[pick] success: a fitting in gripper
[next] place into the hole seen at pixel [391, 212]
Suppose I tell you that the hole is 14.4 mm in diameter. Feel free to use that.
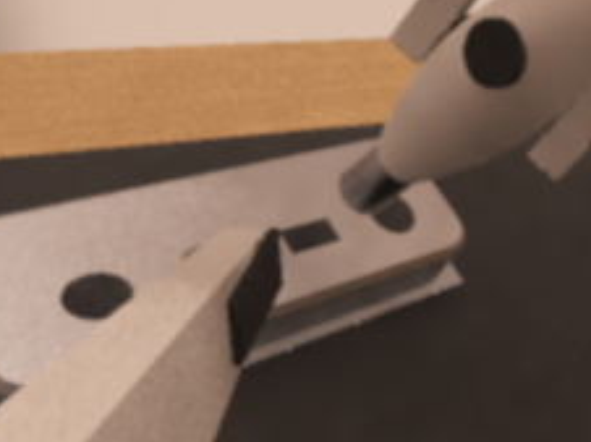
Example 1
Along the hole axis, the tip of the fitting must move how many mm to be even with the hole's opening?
24 mm
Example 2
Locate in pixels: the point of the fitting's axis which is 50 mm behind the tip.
[494, 82]
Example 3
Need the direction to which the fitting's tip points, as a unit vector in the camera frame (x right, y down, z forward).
[-0.68, 0.49, 0.55]
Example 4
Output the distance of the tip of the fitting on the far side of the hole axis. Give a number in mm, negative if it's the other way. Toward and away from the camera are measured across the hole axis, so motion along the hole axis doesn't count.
-27
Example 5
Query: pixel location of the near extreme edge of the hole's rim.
[381, 227]
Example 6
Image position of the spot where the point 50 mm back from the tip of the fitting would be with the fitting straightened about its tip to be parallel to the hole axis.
[461, 50]
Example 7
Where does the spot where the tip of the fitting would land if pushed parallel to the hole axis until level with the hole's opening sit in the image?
[319, 249]
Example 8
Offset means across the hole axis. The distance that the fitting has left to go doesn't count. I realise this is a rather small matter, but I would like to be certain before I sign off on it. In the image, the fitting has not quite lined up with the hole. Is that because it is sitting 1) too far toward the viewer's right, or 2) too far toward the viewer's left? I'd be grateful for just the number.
2
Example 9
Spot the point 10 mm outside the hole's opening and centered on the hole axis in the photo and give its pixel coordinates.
[408, 190]
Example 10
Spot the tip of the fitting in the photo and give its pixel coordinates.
[360, 192]
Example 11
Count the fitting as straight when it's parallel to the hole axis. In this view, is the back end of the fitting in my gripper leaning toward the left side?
No
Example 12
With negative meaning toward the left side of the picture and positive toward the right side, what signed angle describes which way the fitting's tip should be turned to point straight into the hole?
+11.1°
